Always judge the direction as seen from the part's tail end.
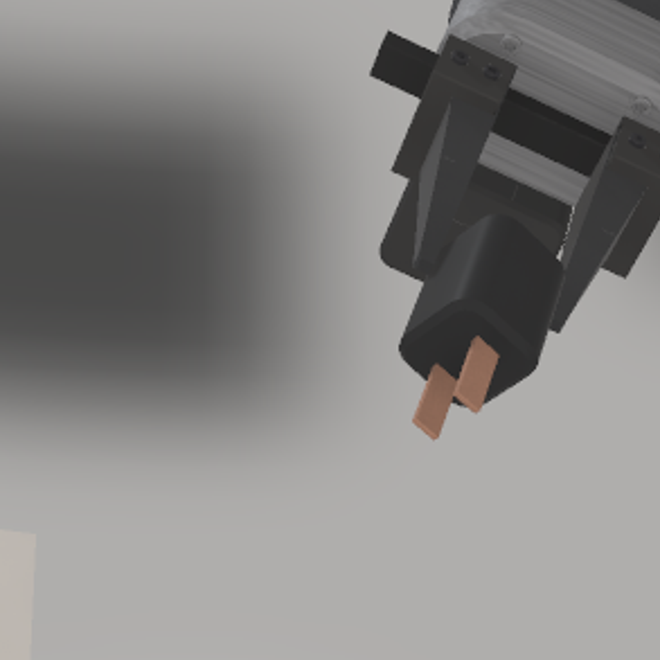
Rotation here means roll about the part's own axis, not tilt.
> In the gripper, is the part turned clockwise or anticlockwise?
Anticlockwise
